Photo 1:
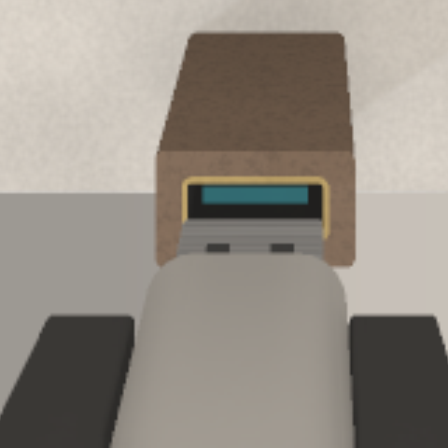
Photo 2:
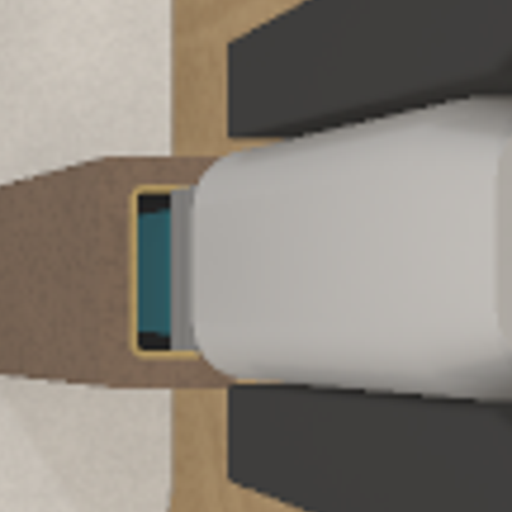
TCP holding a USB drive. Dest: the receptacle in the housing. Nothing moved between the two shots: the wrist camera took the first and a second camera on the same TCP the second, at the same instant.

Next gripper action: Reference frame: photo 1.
It's lined up and straight, so push it straight in.

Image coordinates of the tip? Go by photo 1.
(252, 244)

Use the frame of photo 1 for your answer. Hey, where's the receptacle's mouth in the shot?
(255, 209)

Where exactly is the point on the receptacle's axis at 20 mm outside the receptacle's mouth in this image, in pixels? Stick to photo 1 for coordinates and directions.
(244, 325)

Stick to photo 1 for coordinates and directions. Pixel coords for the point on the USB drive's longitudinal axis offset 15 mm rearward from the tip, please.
(244, 338)

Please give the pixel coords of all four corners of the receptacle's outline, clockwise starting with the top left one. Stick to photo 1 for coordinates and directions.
(187, 182), (323, 182), (323, 236), (187, 236)

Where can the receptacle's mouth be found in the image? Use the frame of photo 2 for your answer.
(168, 271)

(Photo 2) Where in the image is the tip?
(198, 270)

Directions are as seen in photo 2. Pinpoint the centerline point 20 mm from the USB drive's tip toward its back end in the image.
(321, 261)

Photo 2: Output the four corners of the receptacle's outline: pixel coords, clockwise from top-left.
(136, 192), (199, 192), (199, 351), (136, 351)

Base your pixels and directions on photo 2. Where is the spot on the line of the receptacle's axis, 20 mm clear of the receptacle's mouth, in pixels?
(278, 263)

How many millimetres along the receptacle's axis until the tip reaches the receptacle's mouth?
6.5 mm

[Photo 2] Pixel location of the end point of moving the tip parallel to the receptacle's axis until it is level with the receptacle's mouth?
(166, 272)

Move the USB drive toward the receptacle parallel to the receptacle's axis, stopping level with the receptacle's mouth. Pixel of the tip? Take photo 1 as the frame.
(255, 210)
